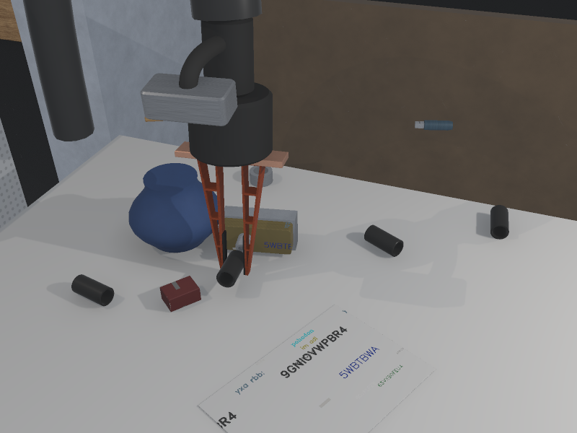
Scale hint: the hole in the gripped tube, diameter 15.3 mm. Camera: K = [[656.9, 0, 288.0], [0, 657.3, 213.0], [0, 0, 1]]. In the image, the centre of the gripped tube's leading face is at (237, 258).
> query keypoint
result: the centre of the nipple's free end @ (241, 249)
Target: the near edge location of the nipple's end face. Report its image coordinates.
(243, 245)

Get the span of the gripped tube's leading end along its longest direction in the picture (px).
19

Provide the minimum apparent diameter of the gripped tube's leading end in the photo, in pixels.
15

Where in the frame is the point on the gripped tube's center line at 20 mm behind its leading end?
(231, 268)

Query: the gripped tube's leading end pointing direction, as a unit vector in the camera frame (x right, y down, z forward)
[0.23, -0.46, 0.86]

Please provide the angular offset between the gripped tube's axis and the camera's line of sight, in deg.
36

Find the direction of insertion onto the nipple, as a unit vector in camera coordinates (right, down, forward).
[0.16, -0.57, 0.81]

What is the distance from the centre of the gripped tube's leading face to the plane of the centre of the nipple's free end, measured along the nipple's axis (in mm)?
12

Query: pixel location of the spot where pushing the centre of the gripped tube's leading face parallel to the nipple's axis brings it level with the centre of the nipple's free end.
(240, 250)

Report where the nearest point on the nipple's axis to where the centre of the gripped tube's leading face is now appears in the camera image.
(239, 256)

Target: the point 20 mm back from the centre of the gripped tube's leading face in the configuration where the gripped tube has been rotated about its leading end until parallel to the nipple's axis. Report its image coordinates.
(233, 271)

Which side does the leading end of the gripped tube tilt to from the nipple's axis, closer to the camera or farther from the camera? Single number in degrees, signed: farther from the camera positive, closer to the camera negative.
5

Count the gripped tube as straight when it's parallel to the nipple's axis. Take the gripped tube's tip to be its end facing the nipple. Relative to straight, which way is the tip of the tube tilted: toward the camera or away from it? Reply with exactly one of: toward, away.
away

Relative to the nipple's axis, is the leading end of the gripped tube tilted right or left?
Right

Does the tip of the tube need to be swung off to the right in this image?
No.

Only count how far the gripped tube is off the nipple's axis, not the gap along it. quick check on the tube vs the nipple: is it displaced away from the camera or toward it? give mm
away from the camera, 2 mm

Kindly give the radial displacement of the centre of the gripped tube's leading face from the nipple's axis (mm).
2

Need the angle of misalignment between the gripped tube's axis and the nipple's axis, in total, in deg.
8
